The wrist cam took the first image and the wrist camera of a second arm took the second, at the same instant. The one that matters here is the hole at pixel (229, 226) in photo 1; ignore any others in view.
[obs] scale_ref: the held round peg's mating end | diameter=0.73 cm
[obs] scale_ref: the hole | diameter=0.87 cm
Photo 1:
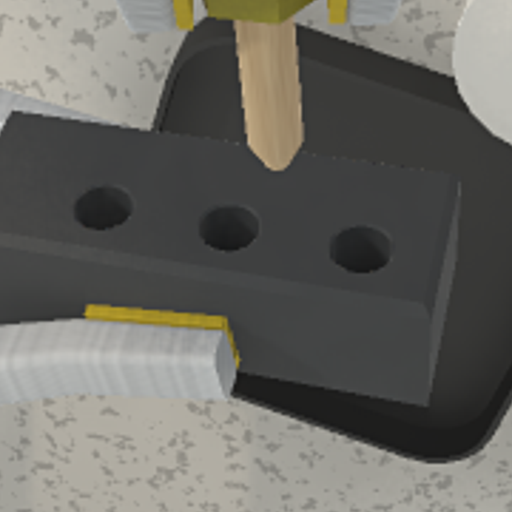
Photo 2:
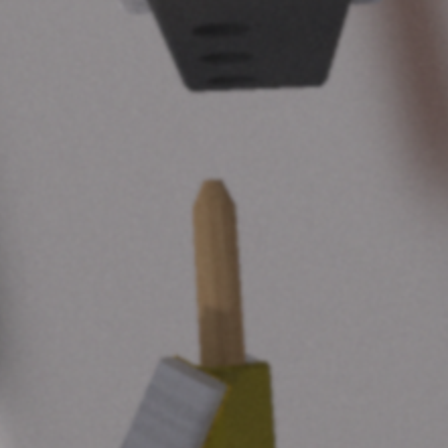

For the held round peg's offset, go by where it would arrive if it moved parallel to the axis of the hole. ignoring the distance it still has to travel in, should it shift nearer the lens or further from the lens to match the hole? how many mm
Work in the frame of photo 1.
further from the lens, 5.9 mm
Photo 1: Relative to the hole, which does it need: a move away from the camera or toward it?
away
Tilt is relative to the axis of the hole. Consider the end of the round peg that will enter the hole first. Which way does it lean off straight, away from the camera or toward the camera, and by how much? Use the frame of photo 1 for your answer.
Toward the camera, 2°
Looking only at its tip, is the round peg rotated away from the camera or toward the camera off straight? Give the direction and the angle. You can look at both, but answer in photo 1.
Toward the camera, 2°
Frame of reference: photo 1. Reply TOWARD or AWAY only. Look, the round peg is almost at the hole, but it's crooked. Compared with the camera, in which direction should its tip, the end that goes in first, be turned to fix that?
AWAY
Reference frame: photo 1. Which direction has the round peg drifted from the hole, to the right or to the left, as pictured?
It has drifted to the right.
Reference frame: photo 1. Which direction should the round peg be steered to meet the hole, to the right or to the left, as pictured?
It should be steered to the left.
